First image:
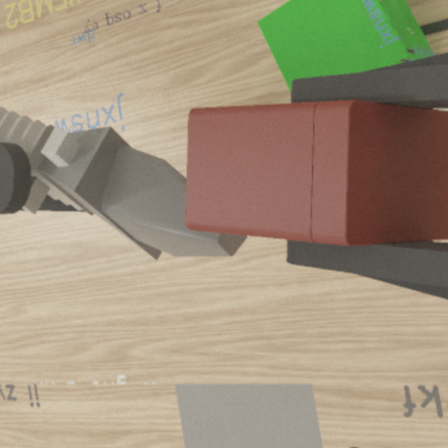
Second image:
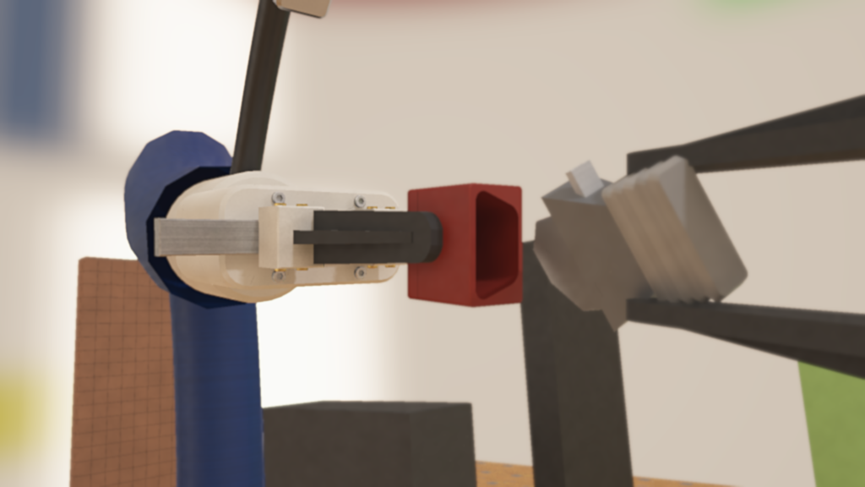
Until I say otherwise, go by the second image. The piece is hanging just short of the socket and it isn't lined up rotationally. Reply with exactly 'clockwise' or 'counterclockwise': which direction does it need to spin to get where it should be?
clockwise
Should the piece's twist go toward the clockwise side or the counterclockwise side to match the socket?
clockwise
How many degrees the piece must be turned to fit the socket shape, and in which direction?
27° clockwise
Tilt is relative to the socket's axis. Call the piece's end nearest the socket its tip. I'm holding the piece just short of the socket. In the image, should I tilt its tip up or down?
Up
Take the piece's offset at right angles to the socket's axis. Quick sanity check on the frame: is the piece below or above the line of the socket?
Below
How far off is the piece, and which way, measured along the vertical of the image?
4 mm toward the bottom
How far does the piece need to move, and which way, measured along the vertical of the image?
4 mm toward the top
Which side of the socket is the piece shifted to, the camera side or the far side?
The far side, 12 mm.
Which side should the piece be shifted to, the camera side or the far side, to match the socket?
The camera side, 12 mm.
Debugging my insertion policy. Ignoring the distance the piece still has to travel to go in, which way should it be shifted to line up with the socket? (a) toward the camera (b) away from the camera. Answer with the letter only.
a
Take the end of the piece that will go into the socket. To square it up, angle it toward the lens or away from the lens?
Toward the lens
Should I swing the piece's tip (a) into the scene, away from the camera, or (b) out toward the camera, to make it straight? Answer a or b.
b
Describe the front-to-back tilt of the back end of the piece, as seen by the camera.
Leaning toward the camera
